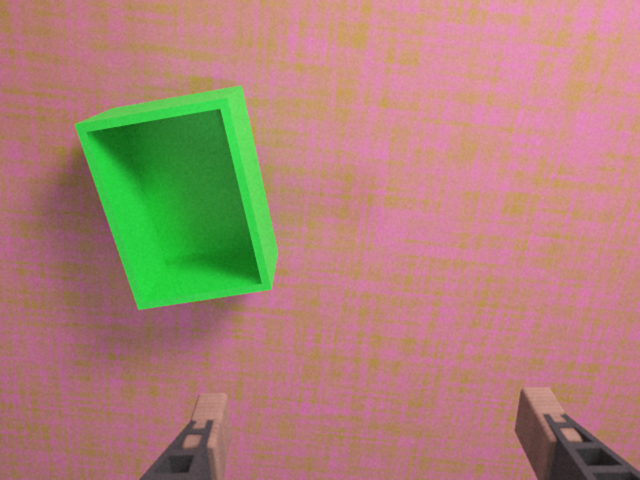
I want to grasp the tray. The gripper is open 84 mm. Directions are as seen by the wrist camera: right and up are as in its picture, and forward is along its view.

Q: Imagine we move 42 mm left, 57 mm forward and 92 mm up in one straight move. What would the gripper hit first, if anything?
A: Nothing

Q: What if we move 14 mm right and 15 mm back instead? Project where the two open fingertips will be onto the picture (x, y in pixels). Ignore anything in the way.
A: (272, 434) and (590, 428)

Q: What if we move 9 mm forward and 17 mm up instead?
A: (235, 350) and (506, 345)

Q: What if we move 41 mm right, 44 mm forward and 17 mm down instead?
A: (358, 421) and (582, 417)
